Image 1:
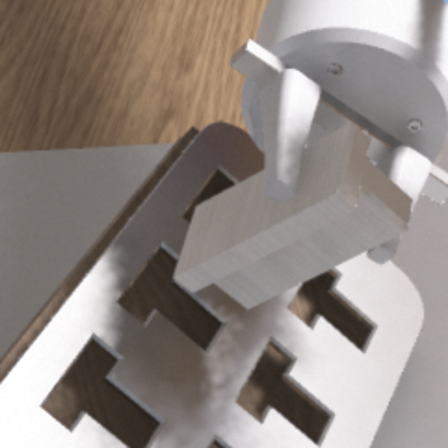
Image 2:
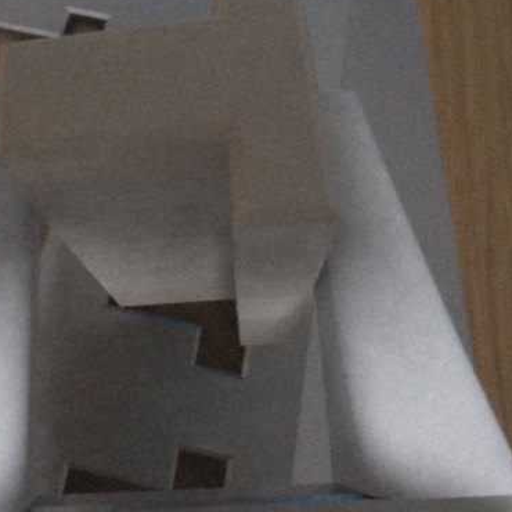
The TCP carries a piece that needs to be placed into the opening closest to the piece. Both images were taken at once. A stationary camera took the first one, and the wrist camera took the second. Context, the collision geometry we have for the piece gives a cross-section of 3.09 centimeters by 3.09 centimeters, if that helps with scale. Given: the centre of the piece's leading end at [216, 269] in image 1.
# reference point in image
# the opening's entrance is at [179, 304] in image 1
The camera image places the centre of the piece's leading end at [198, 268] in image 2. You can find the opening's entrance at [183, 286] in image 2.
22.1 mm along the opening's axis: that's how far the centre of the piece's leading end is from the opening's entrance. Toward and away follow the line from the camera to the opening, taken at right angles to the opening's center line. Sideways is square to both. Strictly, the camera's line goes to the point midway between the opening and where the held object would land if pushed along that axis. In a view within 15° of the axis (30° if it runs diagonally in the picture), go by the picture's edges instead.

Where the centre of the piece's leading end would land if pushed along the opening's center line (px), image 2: [187, 287]
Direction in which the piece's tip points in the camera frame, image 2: [0.17, 0.38, 0.91]

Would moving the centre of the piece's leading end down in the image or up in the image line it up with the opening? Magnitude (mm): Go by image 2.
0 mm

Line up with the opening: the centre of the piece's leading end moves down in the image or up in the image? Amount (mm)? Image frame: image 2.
0 mm
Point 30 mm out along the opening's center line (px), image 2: [197, 258]
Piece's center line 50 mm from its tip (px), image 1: [330, 211]
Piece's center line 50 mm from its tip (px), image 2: [171, 165]

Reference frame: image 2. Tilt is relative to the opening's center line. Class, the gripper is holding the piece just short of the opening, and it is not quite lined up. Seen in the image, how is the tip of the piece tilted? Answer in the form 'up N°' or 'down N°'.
down 3°

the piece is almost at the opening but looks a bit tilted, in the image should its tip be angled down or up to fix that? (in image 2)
its tip should be angled up.
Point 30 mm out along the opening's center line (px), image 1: [233, 259]

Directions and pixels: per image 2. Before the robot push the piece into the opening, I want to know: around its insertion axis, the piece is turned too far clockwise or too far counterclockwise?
Too far counterclockwise

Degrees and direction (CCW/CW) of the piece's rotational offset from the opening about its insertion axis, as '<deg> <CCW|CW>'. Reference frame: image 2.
15 CCW
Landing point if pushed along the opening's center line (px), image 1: [177, 302]

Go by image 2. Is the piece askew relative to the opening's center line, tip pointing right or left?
Right

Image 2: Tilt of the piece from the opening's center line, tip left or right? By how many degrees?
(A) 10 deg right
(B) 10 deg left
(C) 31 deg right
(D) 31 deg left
A

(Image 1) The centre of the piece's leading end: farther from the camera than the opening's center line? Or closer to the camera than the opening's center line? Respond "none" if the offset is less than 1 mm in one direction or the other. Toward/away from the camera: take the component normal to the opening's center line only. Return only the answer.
none

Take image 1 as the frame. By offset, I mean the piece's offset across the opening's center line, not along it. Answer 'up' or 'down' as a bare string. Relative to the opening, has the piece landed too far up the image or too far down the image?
up

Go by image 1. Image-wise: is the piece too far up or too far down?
Too far up

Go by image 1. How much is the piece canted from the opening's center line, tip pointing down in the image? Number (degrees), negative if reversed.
-10

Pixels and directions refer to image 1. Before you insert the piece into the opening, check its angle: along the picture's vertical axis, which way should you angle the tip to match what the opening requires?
Down
